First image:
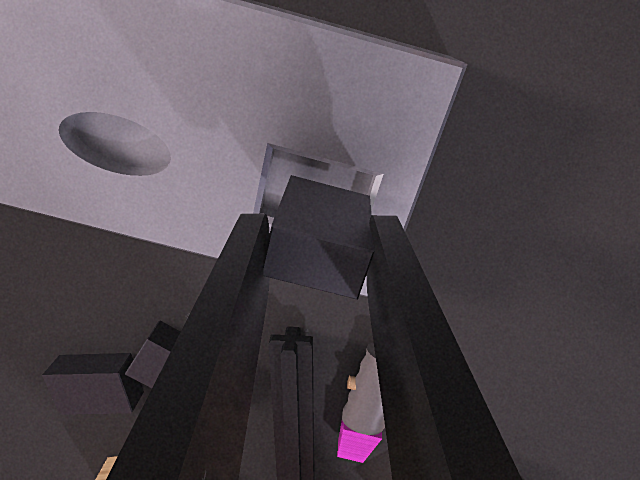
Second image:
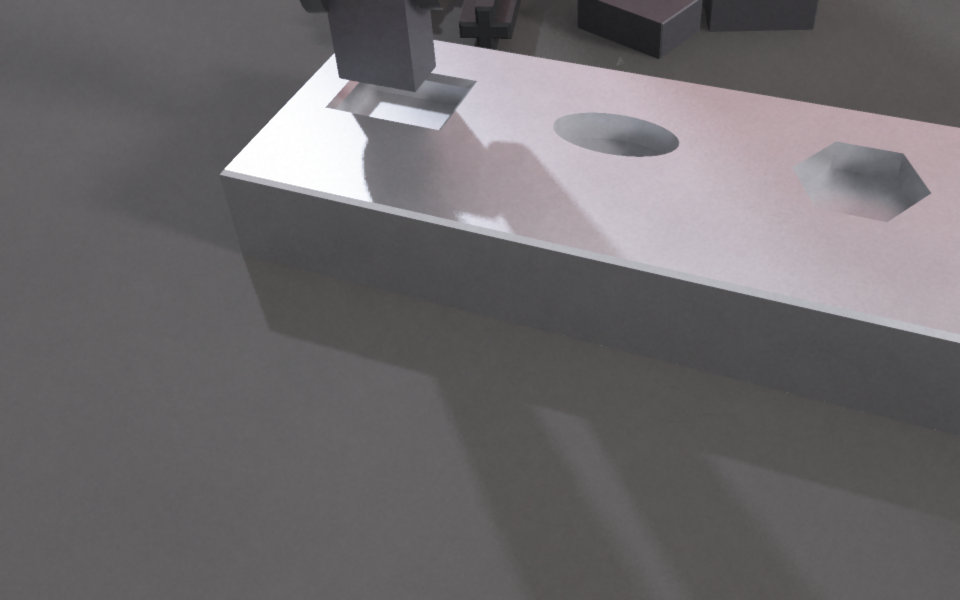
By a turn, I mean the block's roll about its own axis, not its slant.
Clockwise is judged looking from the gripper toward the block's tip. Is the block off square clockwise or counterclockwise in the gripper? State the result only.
Clockwise
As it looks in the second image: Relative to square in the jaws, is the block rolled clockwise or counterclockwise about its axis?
Clockwise
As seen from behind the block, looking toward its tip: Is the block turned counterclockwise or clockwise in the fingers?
Clockwise
